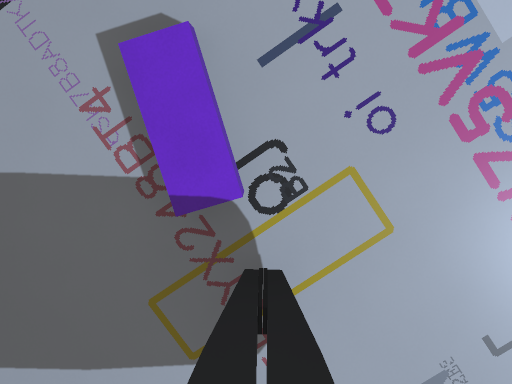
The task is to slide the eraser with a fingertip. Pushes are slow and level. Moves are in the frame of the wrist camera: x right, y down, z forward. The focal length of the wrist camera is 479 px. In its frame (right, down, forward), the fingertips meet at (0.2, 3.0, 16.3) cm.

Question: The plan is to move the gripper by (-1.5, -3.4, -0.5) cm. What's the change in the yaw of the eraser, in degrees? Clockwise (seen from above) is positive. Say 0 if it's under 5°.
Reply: 0
